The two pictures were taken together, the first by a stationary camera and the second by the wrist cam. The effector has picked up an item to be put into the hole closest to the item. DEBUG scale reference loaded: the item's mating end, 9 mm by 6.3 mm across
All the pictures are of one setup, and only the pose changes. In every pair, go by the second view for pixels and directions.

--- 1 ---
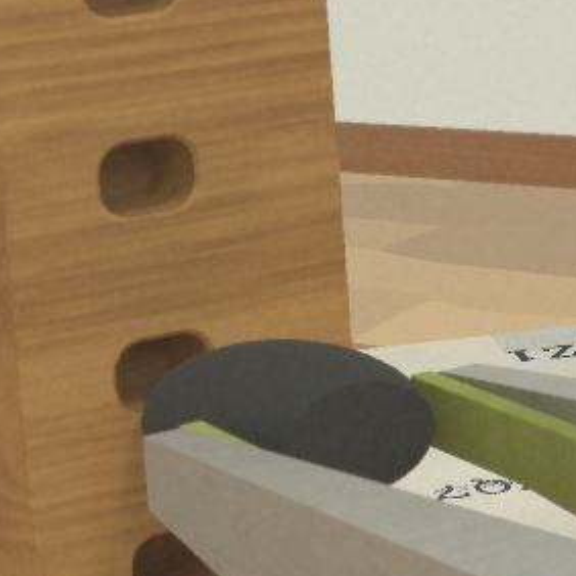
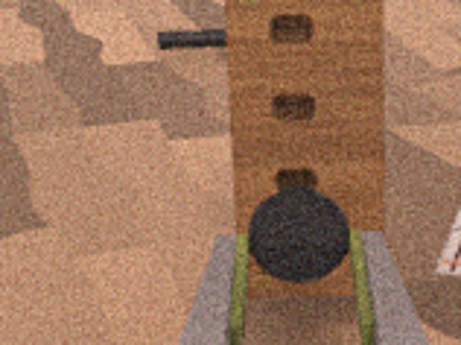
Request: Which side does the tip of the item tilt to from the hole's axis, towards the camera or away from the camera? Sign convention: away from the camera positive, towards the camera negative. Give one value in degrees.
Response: 6
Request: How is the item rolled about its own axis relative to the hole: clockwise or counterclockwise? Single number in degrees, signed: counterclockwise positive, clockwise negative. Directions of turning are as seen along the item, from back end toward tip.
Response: 0
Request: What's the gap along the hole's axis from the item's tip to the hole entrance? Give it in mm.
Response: 0 mm

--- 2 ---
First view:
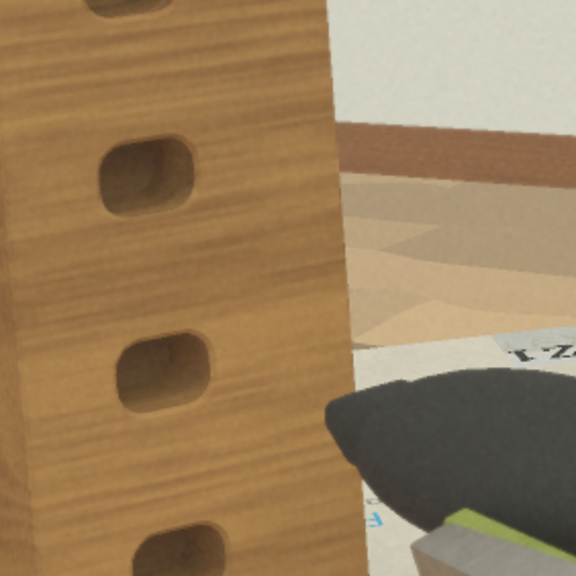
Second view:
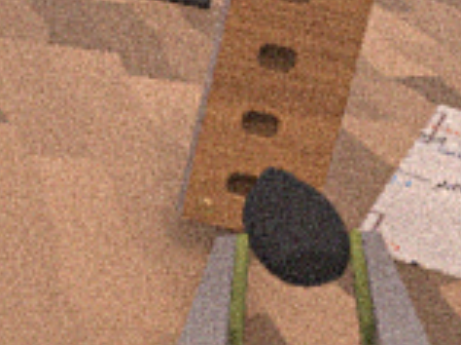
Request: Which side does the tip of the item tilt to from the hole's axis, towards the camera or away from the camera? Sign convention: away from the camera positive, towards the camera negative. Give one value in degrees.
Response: -4
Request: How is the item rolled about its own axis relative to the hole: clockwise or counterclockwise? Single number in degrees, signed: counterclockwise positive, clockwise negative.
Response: 4
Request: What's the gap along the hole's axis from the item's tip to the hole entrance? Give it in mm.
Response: 30 mm

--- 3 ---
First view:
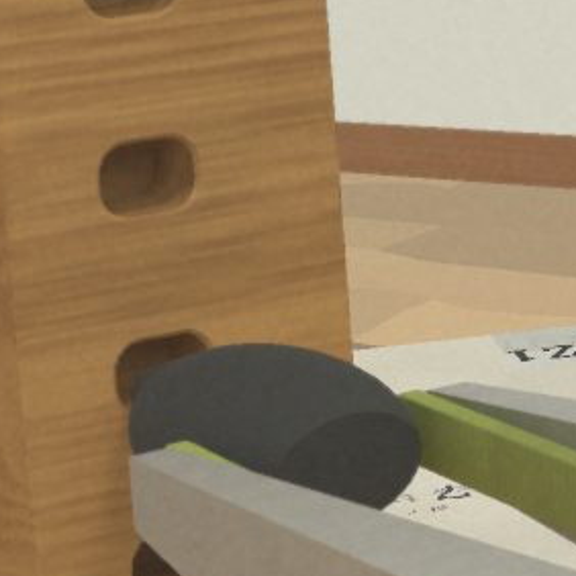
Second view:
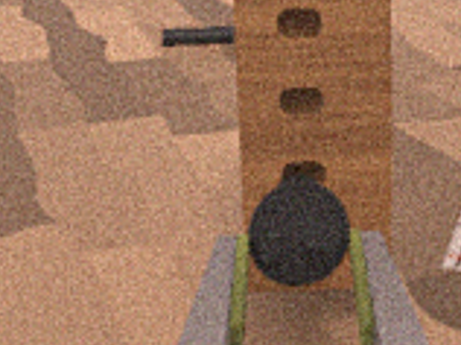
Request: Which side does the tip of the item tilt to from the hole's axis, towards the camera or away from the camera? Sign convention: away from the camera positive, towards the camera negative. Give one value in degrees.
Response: 0
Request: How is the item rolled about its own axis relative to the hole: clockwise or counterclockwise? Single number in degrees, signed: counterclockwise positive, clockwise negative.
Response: 7
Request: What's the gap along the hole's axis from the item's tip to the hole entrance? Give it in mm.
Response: 1 mm
